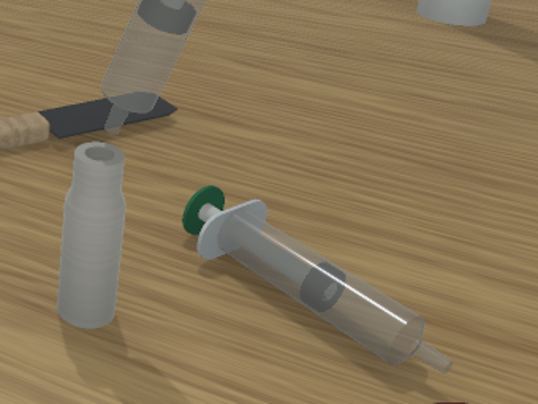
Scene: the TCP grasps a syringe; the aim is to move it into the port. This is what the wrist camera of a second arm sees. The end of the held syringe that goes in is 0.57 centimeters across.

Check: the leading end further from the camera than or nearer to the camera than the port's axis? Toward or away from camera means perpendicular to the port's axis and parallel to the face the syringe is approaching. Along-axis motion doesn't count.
further
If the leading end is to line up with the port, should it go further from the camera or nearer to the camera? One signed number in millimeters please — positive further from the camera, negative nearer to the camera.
-8.2
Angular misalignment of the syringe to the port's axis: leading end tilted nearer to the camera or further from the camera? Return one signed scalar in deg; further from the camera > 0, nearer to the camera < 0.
4
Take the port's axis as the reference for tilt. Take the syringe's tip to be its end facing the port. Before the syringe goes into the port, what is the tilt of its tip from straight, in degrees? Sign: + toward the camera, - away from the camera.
-4°
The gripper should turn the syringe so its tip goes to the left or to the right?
So the tip goes to the right.
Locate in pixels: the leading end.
[110, 130]
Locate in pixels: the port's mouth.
[99, 153]
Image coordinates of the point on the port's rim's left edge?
[84, 152]
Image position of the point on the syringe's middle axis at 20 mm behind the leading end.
[134, 80]
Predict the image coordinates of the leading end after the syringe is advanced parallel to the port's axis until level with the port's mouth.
[109, 142]
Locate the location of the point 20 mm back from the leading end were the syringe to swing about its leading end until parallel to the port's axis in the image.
[116, 73]
